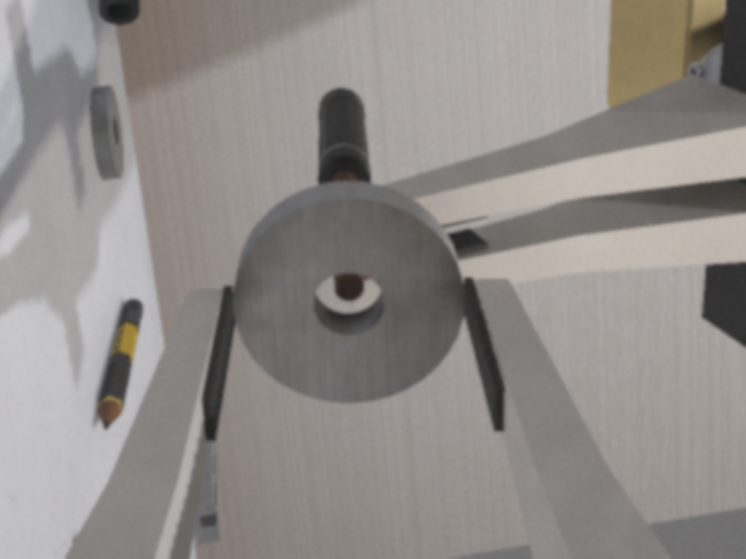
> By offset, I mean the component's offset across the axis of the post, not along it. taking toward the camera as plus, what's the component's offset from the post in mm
+2.9 mm
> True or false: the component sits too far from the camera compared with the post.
False
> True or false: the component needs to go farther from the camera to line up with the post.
True
